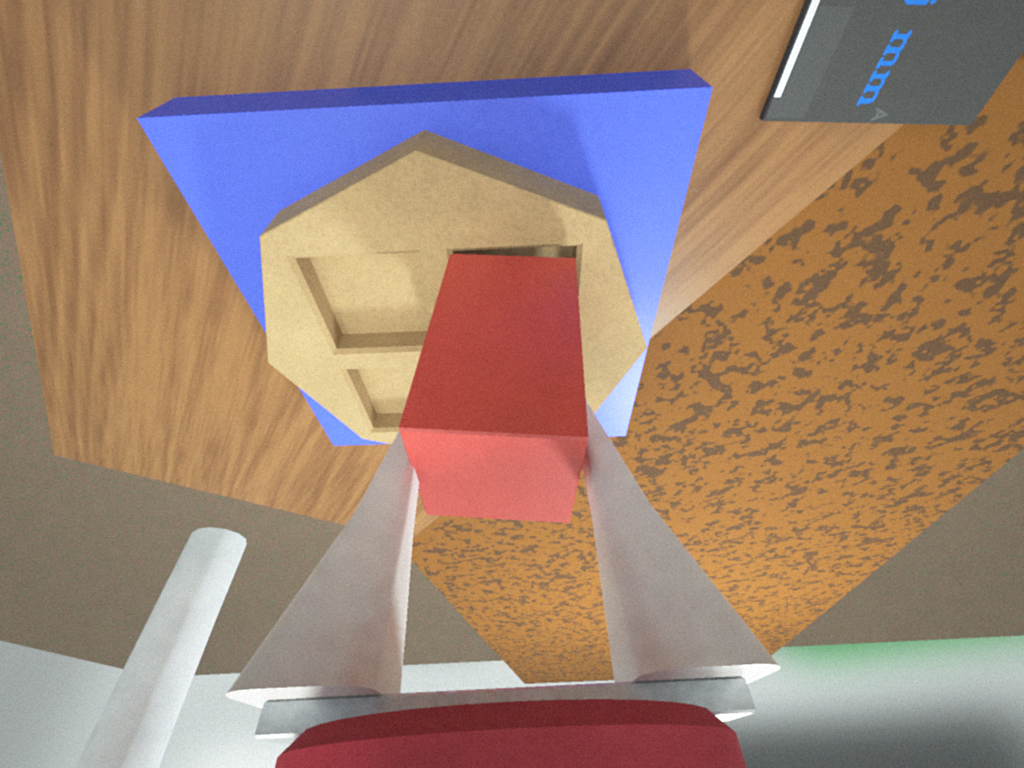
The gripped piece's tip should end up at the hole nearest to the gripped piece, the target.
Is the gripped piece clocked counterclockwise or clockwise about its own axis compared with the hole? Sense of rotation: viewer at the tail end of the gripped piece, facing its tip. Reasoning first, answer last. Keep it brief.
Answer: Across its tip, its midline runs from (457, 303) to (567, 308)
Matched to the hole, that would run from (458, 305) to (568, 306)
So it's rolled about 3° clockwise
Answer: Clockwise
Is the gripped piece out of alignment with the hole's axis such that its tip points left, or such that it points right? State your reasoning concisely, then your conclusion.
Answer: Tip at (512, 305)
50 mm back along its center line: (503, 393)
If it were straight, that would be at (514, 393)
The difference has a component of 10.2 px left
At about 2.86 px/mm, that's 10.2 / 2.86 = 3.6 mm
Its tail end leans asin(3.6 / 50) = 4° that way, so its tip points right
Answer: Right
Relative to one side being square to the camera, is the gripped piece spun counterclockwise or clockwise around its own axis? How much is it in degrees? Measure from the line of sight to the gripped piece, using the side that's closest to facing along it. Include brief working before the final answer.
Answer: Across its tip, its midline runs from (457, 303) to (567, 308)
Square to the camera, that would run from (457, 300) to (567, 311)
So it's rolled about 4° counterclockwise
Answer: Counterclockwise, 4 deg
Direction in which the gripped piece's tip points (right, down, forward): [0.06, -0.73, 0.68]
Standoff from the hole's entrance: 2.9 mm
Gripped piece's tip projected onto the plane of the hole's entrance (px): (512, 301)
